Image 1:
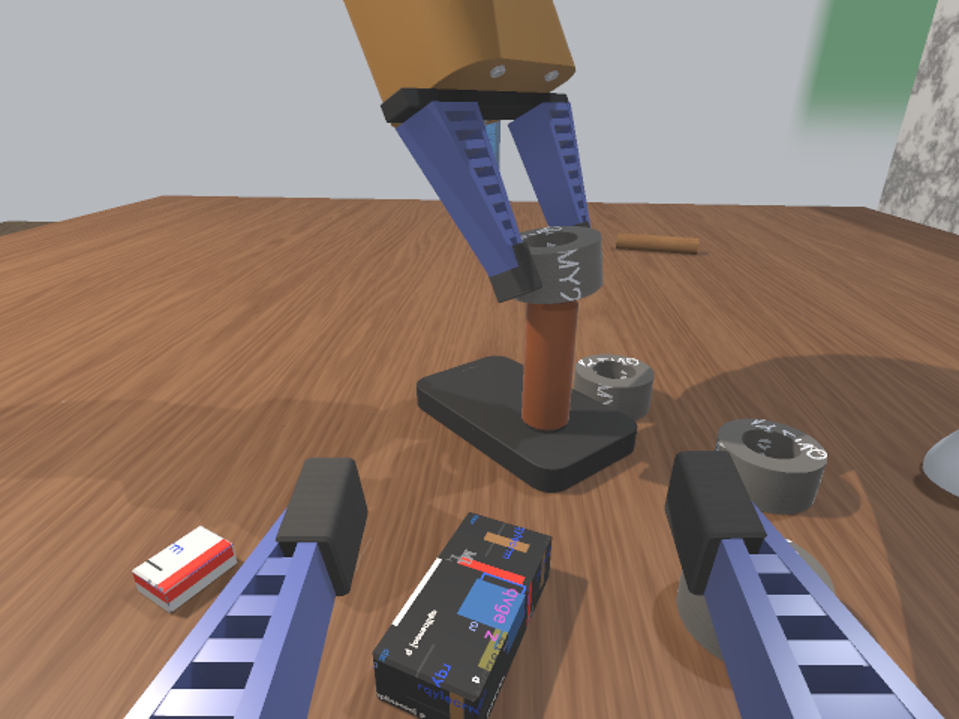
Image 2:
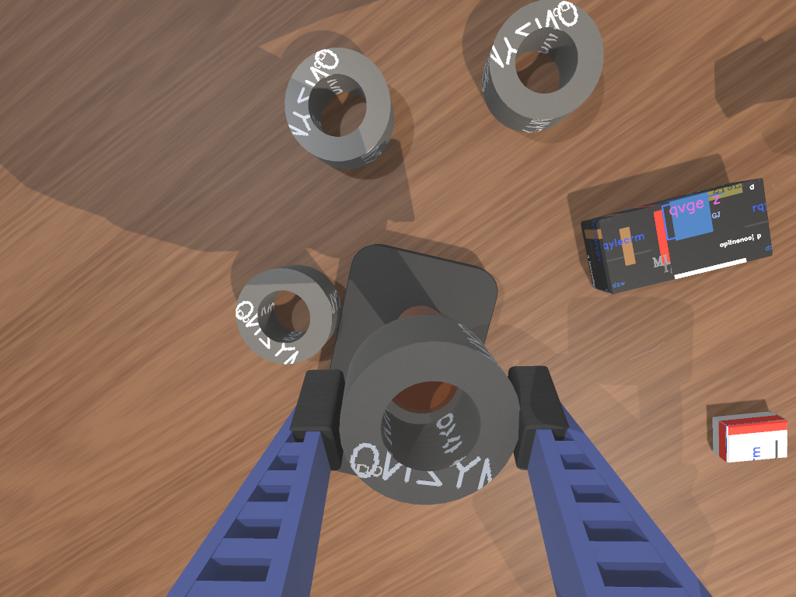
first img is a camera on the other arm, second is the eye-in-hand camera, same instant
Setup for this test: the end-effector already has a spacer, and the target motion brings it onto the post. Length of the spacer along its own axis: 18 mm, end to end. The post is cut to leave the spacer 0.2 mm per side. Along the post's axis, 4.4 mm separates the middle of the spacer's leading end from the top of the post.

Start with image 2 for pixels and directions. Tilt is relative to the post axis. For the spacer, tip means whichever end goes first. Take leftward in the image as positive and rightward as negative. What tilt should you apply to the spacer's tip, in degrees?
-6°

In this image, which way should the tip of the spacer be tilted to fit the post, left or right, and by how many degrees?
Right, 6 degrees

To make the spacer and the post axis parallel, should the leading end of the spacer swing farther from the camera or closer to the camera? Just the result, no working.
farther

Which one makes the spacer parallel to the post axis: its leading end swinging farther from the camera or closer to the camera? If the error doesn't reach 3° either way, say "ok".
farther

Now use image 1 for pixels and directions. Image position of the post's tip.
(552, 297)

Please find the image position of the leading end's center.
(553, 286)

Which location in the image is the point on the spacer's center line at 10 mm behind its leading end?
(551, 260)

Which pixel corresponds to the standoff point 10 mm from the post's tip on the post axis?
(554, 271)

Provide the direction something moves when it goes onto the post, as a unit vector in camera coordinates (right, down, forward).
[0.00, 0.91, 0.41]

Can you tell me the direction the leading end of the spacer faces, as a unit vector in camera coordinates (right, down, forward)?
[0.13, 0.89, 0.44]

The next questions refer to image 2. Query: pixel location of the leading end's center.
(421, 386)

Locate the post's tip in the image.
(420, 380)

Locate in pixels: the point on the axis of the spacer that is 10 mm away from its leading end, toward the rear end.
(426, 407)

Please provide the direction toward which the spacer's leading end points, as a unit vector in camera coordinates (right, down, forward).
[-0.05, -0.24, 0.97]

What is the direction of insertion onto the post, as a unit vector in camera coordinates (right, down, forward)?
[0.06, -0.16, 0.99]

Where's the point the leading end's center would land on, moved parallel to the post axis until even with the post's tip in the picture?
(421, 380)

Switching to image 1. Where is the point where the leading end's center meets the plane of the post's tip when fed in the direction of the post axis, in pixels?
(552, 297)

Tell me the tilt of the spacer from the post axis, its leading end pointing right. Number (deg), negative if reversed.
7

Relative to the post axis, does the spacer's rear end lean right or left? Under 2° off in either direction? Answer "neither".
left
